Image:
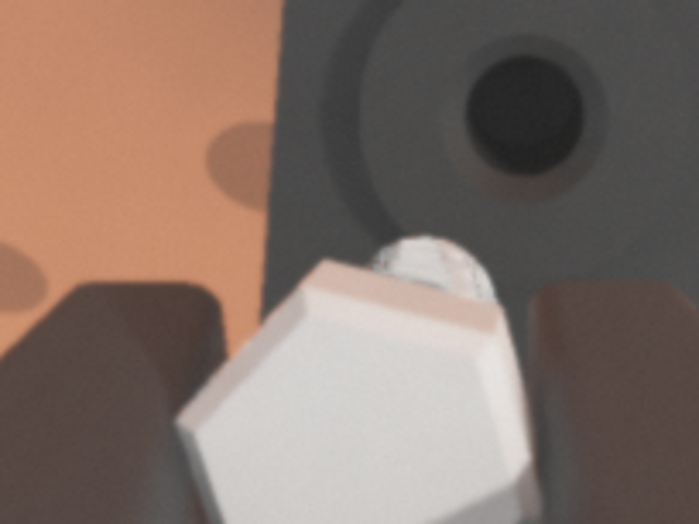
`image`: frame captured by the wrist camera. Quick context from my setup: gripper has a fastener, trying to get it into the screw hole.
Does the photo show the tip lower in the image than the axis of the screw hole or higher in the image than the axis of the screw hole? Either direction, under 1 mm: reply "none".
Lower

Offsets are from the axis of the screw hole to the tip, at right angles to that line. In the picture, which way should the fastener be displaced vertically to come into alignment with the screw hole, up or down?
Up

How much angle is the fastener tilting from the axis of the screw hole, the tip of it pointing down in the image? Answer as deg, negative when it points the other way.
2.7

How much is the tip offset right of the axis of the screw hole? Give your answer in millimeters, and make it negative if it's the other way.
-6

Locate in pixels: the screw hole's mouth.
(524, 120)

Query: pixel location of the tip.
(424, 306)

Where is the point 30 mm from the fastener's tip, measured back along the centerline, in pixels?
(363, 464)

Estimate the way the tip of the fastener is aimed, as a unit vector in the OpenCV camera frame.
[0.06, -0.31, 0.95]

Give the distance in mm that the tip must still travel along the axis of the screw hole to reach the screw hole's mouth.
Can't tell exactly when looking along the axis: roughly 26 to 39 mm. A look from the side would help.

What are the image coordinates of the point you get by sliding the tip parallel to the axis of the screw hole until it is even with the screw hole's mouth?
(446, 188)
